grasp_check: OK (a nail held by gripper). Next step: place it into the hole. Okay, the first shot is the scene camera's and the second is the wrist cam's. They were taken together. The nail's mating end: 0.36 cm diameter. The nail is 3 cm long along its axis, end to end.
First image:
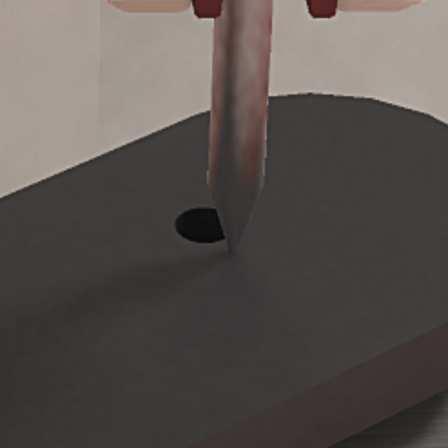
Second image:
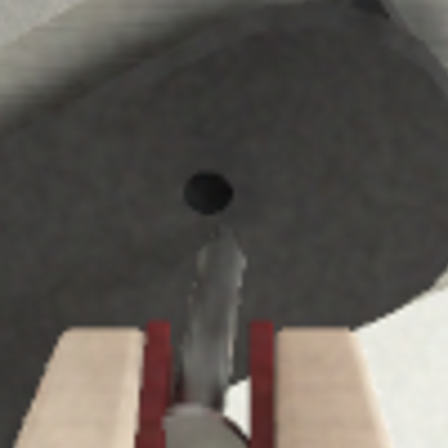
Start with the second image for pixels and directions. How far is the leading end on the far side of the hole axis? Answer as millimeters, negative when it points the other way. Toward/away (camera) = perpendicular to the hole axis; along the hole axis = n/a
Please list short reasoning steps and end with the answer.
The second image: leading end at (226, 227), hole at (207, 193)
The first image: leading end at (232, 249), hole at (204, 225)
Let g be the gap along the axis, d the offset away from the second image's camera, and s the offset to the right in the second image
s ≈ 1.9 mm
In the second image it looks 2.4 mm out along the axis: 0.48 g + 0.88 d - 0.01 s = 2.4
In the first image it looks -1.5 mm out along the axis: 0.8 g - 0.59 d - 0.01 s = -1.5
Solving: g = 0.1 mm, d = 2.7 mm
Answer: 2.7

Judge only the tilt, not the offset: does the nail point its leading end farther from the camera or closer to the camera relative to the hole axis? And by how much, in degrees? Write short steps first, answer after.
If it were straight, the nail would be seen about 30° from end-on
It's seen about 30° from end-on
Its back end leans 30 - 30 = 0°
Answer: 0°

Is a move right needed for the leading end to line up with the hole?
No
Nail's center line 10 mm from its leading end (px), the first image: (238, 120)
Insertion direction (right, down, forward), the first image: [0.00, 0.74, 0.67]
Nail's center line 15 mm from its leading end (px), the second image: (210, 330)
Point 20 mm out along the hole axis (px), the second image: (182, 332)
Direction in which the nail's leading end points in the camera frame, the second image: [0.03, -0.54, 0.84]
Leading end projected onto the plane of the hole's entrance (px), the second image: (226, 226)
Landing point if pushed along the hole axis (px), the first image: (232, 251)
